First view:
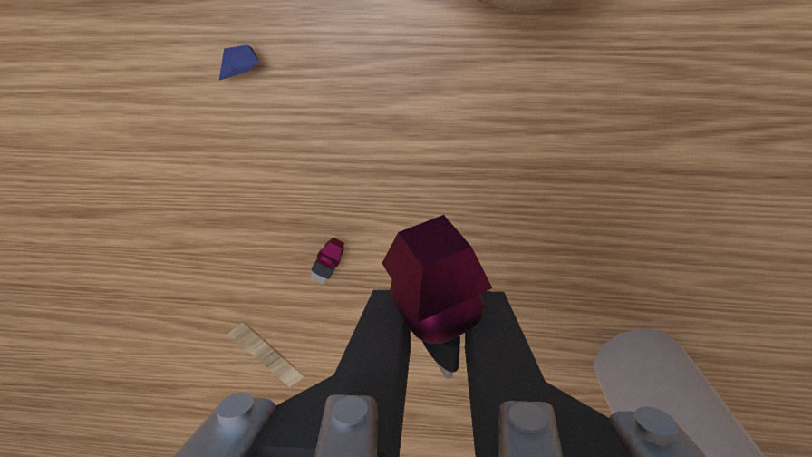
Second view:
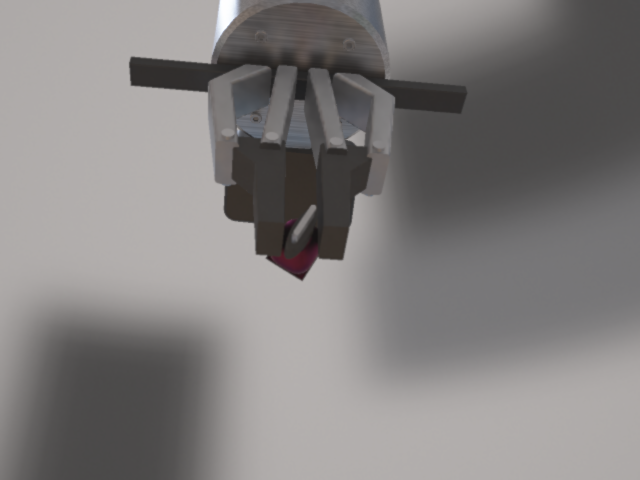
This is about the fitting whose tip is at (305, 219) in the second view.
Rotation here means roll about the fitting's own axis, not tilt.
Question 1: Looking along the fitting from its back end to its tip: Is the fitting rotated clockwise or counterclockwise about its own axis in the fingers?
counterclockwise
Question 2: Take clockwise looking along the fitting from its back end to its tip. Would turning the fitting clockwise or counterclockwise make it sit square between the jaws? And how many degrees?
clockwise, 29°
